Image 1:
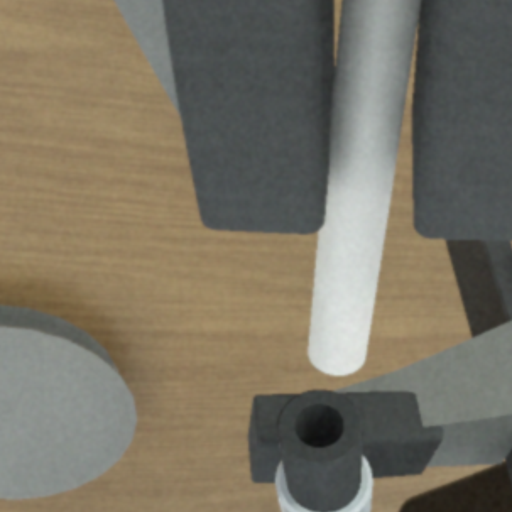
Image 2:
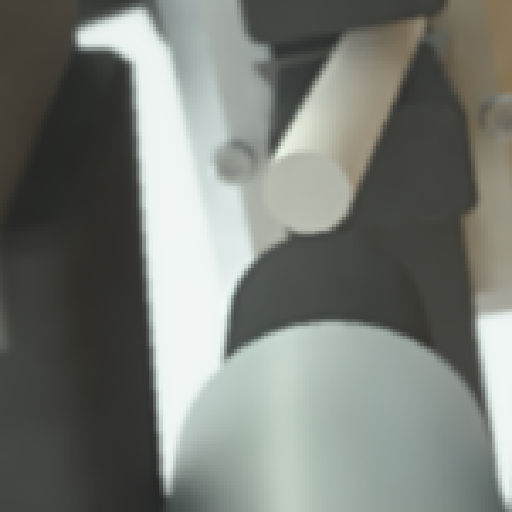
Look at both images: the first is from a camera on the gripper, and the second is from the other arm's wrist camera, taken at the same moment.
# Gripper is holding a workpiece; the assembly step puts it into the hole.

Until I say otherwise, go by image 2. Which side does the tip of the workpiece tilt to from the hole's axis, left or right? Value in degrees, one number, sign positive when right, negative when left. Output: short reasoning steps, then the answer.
Tip at (306, 192)
30 mm back along its center line: (371, 58)
If it were straight, that would be at (304, 98)
The difference has a component of 68.2 px right
At about 12.51 px/mm, that's 68.2 / 12.51 = 5.5 mm
Its tail end leans asin(5.5 / 30) = 11° that way, so its tip points left
So: -11
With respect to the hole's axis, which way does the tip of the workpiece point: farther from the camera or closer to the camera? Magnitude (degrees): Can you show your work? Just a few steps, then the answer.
Tip at (306, 192)
30 mm back along its center line: (371, 58)
If it were straight, that would be at (304, 98)
The difference has a component of 39.4 px closer to the camera
At about 11.97 px/mm, that's 39.4 / 11.97 = 3.3 mm
Its tail end leans asin(3.3 / 30) = 6° that way, so its tip points farther from the camera
So: 6° farther
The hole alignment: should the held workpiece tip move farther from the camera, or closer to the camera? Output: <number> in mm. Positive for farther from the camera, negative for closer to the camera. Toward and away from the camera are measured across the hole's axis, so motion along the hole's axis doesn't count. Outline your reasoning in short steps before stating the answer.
Image 2: tip at (306, 192), hole at (325, 323)
Image 1: tip at (336, 353), hole at (319, 425)
Let g be the gap along the axis, d the offset away from image 2's camera, and s the offset to the right in image 2
s ≈ -0.9 mm
In image 2 it looks 8.4 mm out along the axis: 0.34 g - 0.94 d - 0.01 s = 8.4
In image 1 it looks 7.1 mm out along the axis: 0.42 g - 0.02 d + 0.91 s = 7.1
Solving: g = 18.8 mm, d = -2.1 mm
So: 2.1
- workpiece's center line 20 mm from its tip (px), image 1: (356, 195)
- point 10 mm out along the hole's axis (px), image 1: (316, 387)
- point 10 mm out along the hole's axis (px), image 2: (323, 266)
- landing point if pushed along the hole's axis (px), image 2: (308, 283)
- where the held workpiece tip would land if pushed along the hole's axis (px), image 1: (338, 430)
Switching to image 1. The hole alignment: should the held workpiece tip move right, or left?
left
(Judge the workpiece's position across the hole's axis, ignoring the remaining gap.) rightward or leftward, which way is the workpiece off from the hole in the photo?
rightward
